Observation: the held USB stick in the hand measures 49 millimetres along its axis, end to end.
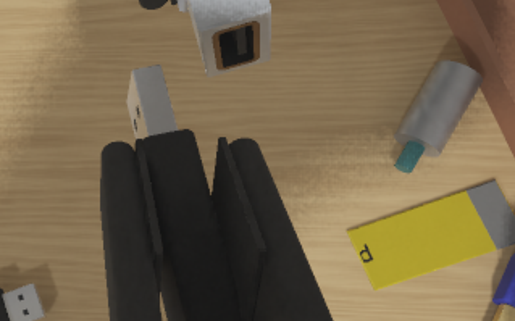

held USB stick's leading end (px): (142, 83)
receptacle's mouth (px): (236, 47)
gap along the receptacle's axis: 1.4 mm
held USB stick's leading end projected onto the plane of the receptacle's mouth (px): (140, 75)
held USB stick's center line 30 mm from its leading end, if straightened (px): (186, 267)

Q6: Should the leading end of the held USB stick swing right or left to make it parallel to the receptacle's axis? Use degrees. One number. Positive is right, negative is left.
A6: +0.8

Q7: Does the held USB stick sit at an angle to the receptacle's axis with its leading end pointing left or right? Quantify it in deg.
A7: left, 0.8°

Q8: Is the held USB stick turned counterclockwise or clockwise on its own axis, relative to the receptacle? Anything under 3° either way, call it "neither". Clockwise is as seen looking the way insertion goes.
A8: clockwise

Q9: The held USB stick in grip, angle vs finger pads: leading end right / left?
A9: left

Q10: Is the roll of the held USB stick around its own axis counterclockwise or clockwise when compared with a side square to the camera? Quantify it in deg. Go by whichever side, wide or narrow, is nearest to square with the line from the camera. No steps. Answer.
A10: clockwise, 11.0°

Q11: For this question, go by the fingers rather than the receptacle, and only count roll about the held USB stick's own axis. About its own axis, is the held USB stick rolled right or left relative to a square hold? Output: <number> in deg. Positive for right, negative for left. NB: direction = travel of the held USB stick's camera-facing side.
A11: -0.2
